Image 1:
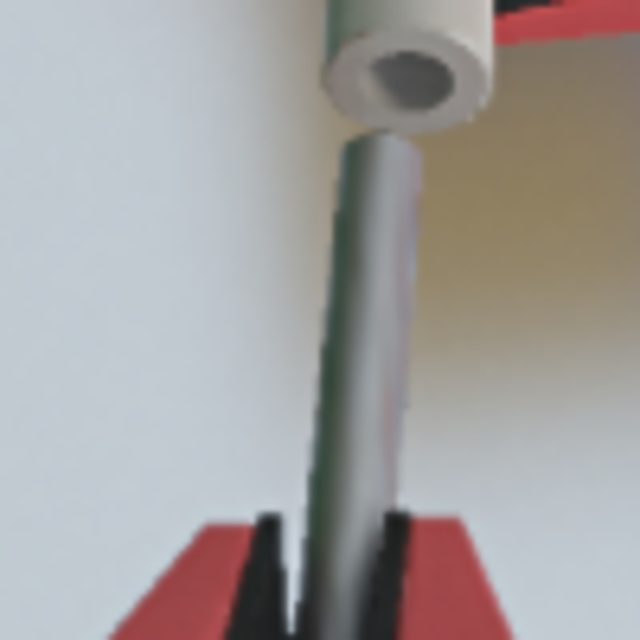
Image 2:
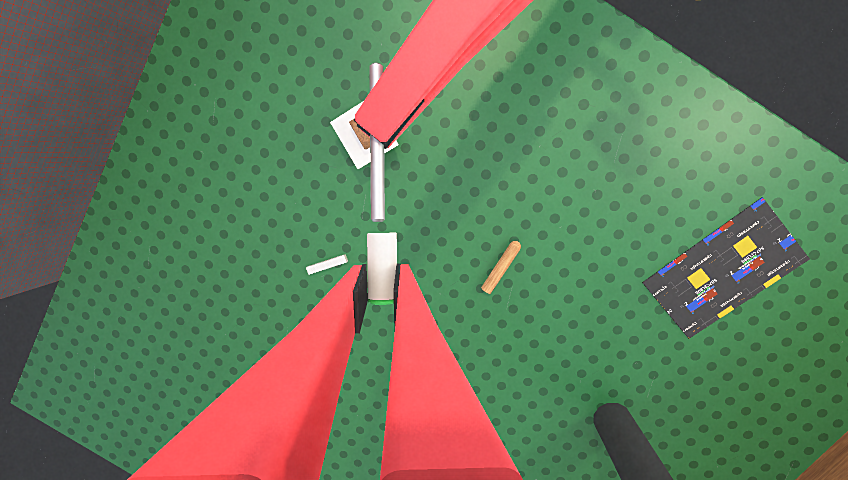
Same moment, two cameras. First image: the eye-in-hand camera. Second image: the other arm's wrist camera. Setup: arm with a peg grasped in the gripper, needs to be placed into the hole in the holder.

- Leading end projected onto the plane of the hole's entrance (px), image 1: [383, 99]
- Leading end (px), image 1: [382, 149]

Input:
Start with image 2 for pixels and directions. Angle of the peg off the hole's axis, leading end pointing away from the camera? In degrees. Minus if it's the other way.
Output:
-3
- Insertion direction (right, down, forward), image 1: [-0.05, -0.83, 0.56]
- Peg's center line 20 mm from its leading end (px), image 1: [363, 363]
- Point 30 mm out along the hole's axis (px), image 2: [381, 166]
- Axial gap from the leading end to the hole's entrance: 5.1 mm
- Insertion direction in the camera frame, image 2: [0.01, 1.00, 0.02]
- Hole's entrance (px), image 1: [408, 82]
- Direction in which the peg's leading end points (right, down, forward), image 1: [0.00, -0.83, 0.56]
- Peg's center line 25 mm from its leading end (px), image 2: [377, 167]
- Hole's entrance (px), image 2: [381, 232]

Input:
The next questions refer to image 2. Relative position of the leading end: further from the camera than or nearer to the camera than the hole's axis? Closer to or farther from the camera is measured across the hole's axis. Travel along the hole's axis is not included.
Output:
Further

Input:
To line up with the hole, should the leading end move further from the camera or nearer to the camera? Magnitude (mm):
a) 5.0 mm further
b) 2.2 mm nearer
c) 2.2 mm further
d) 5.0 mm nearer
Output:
b

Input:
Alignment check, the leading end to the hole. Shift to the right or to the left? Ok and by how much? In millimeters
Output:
1.7 mm right
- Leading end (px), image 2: [378, 221]
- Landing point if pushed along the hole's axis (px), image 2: [378, 232]
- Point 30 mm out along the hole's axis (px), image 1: [405, 402]
